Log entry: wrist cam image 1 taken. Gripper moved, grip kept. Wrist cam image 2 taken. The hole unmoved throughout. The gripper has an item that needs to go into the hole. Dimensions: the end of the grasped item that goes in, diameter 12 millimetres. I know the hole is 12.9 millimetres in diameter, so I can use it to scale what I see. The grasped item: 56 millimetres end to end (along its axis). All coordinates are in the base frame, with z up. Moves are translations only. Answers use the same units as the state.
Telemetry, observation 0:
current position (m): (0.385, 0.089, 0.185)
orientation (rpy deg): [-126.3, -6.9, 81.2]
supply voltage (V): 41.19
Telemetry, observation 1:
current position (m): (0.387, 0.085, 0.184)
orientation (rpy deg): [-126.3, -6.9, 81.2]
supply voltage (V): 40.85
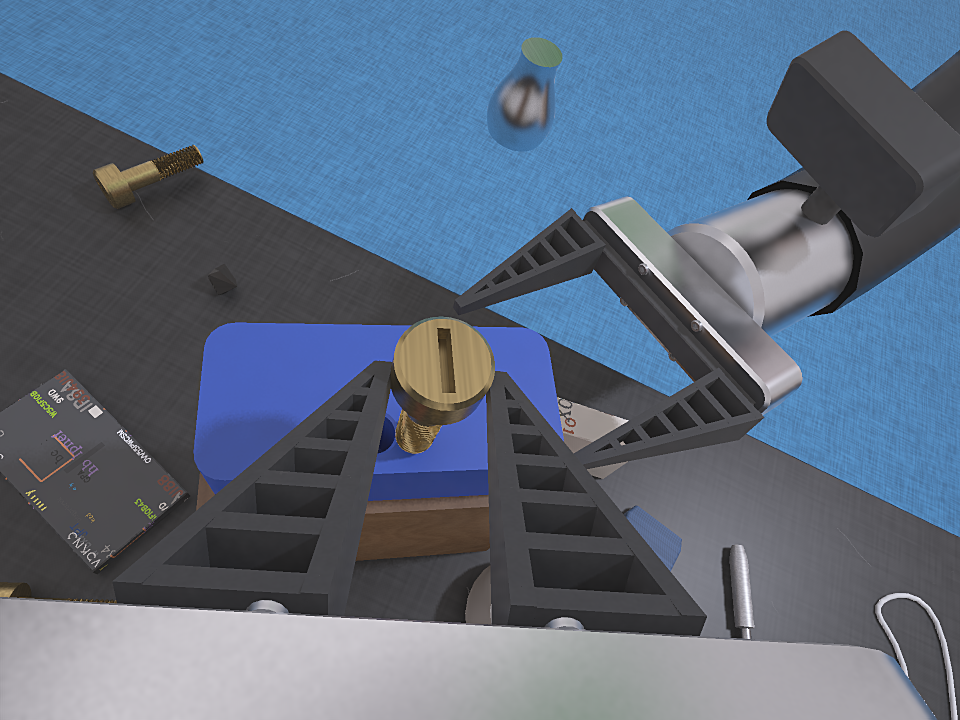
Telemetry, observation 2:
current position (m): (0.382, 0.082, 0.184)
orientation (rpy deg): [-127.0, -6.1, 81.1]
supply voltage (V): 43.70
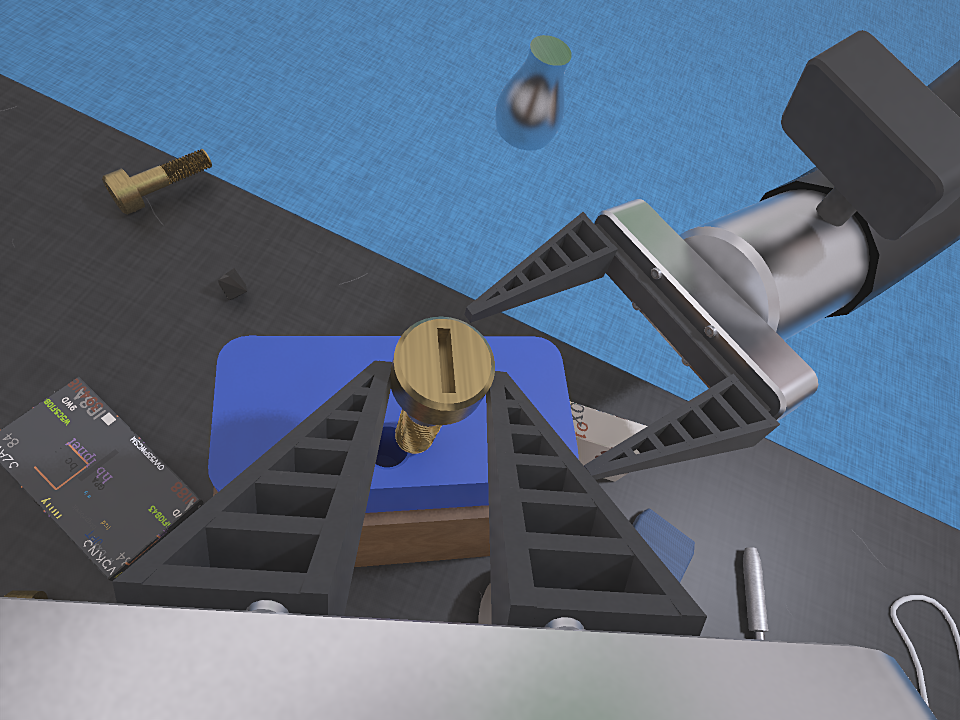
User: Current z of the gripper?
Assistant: 0.184 m

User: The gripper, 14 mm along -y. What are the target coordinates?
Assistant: (0.382, 0.068, 0.184)
